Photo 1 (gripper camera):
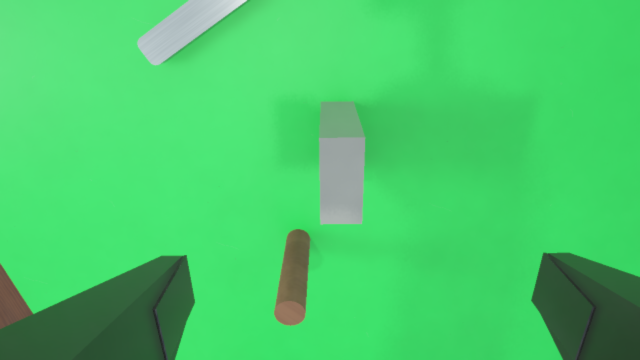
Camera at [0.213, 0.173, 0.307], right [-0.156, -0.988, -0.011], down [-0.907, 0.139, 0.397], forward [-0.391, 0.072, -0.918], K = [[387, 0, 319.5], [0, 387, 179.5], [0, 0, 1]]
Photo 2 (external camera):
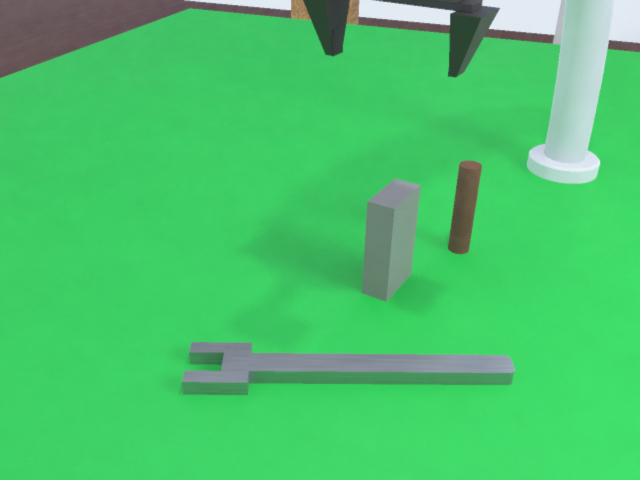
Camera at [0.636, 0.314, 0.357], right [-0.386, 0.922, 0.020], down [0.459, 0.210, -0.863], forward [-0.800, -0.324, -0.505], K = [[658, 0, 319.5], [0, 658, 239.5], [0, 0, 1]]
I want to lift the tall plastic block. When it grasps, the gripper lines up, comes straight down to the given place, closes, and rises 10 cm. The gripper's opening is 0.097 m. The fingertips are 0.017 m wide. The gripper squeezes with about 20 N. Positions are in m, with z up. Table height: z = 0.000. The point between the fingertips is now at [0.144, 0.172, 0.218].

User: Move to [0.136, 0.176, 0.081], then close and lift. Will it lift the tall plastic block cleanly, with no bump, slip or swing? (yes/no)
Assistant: yes

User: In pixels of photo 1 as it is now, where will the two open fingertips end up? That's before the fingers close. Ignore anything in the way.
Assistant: [259, 149] and [416, 147]

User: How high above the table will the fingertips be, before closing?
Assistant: 0.081 m

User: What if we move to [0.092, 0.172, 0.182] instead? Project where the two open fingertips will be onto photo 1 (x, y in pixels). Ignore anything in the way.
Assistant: [255, 323] and [486, 322]
